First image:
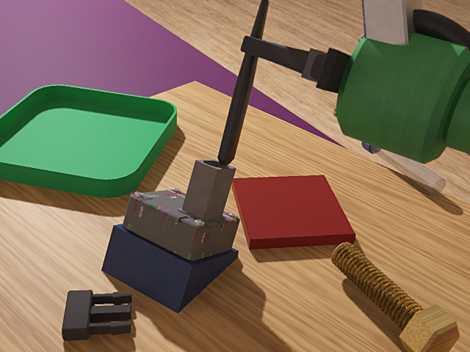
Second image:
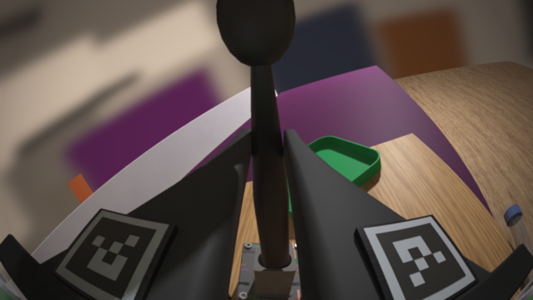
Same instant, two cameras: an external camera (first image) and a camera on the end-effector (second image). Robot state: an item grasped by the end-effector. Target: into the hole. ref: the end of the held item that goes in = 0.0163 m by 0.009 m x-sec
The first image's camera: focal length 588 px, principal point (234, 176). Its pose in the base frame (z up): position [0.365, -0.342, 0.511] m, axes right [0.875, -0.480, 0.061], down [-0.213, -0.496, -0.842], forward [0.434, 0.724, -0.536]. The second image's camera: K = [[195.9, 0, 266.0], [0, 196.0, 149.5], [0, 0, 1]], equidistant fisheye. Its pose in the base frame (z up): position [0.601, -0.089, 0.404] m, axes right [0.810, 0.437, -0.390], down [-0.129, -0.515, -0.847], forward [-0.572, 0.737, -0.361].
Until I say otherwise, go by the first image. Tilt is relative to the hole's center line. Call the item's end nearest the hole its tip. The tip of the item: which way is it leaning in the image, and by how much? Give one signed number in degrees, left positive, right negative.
-2°
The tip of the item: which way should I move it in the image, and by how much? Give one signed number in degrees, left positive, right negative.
2°
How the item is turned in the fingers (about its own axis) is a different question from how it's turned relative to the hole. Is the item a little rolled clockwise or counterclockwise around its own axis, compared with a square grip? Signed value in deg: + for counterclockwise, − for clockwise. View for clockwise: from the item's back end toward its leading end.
9
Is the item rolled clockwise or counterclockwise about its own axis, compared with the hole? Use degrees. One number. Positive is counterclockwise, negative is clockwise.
9
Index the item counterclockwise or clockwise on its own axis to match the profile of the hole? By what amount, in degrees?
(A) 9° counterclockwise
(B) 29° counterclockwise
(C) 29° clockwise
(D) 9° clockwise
D
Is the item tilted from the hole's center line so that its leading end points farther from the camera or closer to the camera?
Farther
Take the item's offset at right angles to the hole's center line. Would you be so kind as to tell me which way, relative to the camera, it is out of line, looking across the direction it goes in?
Toward the camera
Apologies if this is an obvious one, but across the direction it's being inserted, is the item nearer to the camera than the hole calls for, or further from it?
nearer
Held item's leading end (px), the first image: (224, 163)
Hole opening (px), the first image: (216, 164)
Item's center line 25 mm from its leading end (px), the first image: (233, 128)
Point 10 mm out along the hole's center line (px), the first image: (220, 150)
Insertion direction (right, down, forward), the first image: [-0.28, 0.94, 0.20]
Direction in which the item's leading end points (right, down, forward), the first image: [-0.24, 0.93, 0.28]
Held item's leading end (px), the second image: (276, 264)
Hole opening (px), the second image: (274, 259)
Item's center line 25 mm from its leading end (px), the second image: (274, 239)
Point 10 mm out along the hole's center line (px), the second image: (275, 250)
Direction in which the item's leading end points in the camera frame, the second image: [0.07, 0.91, 0.40]
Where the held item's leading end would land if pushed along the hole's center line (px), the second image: (276, 266)
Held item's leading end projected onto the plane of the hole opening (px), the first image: (223, 166)
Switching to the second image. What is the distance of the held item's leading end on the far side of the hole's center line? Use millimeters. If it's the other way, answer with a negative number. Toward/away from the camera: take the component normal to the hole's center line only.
-6
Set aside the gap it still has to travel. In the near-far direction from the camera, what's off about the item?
It's too near the camera.
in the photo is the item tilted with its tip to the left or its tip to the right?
right
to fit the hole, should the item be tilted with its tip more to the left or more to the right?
left
